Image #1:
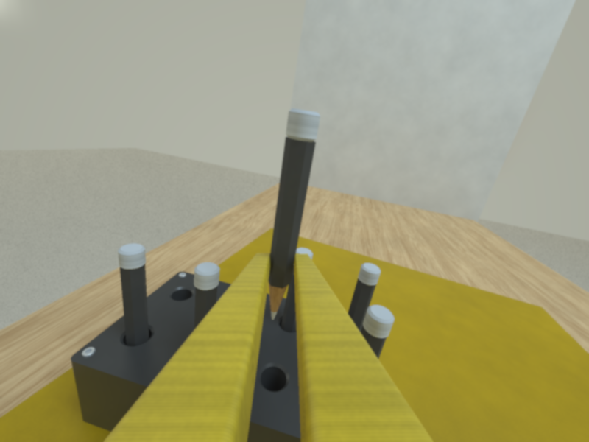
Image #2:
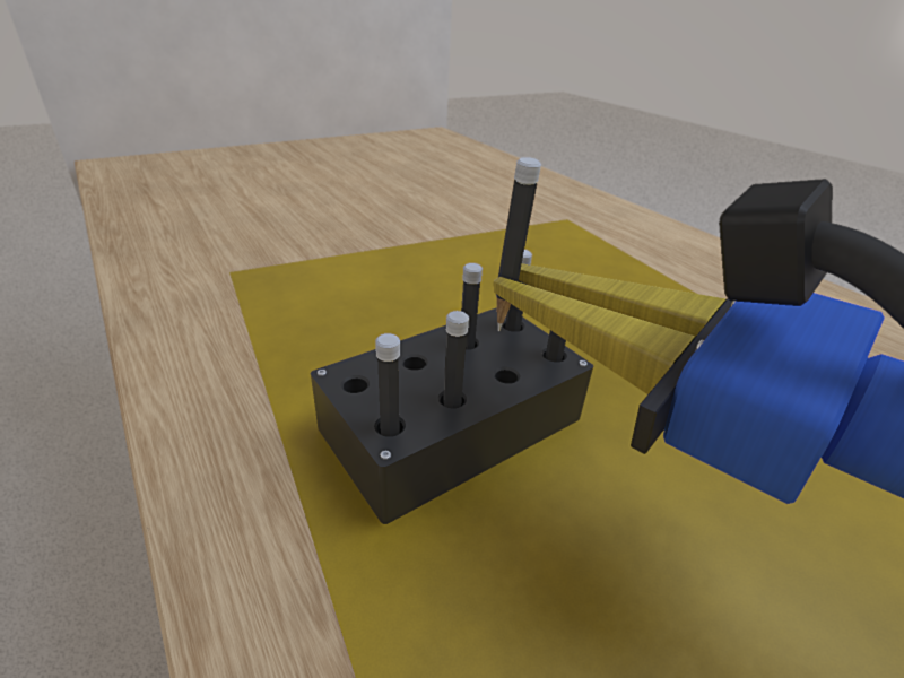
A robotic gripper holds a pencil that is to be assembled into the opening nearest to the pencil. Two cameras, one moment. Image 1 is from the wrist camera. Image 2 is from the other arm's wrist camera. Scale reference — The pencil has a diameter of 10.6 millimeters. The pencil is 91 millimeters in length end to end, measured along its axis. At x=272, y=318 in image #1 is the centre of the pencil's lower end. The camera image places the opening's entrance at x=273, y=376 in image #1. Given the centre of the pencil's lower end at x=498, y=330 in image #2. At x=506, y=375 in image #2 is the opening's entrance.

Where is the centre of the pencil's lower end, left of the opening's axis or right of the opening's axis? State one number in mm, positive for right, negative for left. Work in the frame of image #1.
-5.4
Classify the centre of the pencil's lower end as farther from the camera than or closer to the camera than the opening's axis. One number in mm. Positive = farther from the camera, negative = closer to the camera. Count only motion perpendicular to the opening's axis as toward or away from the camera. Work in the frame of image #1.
+5.3
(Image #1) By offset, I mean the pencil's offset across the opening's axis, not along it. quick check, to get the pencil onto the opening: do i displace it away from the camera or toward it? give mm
toward the camera, 5.3 mm
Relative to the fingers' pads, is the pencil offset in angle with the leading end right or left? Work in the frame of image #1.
left
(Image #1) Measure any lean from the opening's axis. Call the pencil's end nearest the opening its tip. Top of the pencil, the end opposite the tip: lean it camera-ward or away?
Away
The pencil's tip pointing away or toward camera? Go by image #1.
away
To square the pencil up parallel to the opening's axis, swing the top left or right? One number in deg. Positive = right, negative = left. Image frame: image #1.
0
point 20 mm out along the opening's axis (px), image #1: x=279, y=346
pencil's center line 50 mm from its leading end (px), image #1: x=287, y=223
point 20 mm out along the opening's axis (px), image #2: x=510, y=346
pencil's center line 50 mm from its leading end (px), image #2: x=513, y=246
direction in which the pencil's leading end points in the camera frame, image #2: [-0.09, 0.79, 0.60]
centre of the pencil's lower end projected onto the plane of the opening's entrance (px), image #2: x=493, y=374
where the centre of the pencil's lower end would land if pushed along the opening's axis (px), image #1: x=265, y=365
